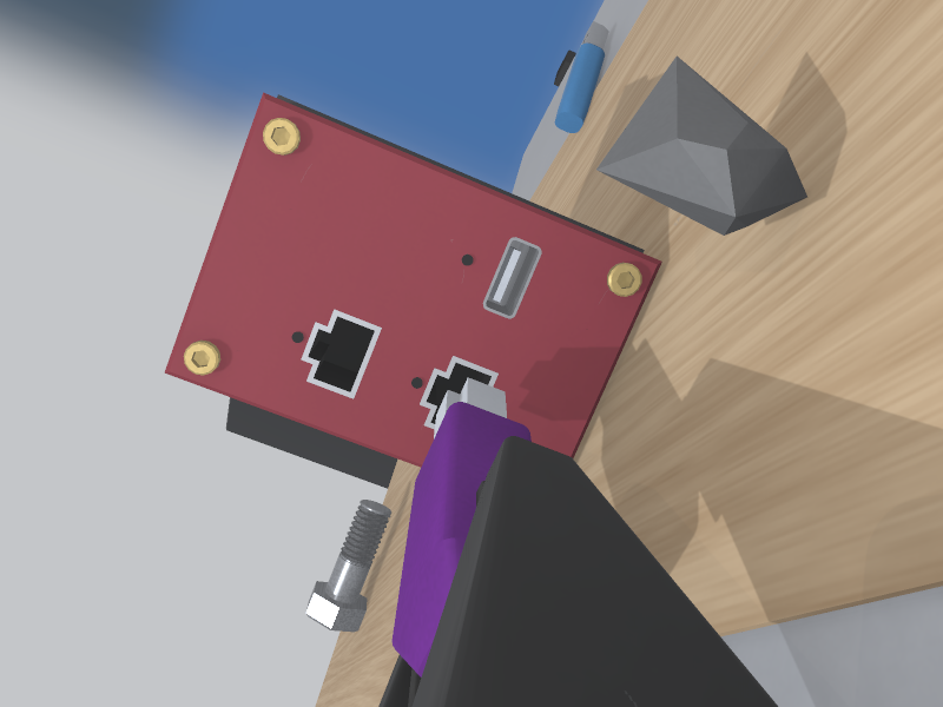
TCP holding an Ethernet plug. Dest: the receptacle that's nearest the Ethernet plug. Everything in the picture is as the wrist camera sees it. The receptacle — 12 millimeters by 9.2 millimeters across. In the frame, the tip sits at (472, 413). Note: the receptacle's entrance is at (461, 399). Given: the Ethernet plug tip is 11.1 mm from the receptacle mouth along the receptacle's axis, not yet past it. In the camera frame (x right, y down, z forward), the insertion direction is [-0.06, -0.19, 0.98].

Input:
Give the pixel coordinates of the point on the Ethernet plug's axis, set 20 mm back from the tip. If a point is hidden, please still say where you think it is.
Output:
(471, 475)
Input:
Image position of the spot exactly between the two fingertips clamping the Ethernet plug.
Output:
(482, 559)
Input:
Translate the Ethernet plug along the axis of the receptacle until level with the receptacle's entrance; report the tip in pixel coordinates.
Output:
(468, 396)
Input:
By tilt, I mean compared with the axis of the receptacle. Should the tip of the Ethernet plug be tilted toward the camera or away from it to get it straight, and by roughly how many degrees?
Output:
Away from the camera, 9°
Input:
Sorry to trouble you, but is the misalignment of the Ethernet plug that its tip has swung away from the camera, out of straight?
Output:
No
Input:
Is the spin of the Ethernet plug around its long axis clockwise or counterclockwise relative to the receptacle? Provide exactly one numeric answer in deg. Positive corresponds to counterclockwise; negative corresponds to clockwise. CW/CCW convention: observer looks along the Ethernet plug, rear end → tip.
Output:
0
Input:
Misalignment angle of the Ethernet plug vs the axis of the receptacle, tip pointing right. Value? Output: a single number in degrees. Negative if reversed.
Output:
6
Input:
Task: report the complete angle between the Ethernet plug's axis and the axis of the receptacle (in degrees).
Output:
11°
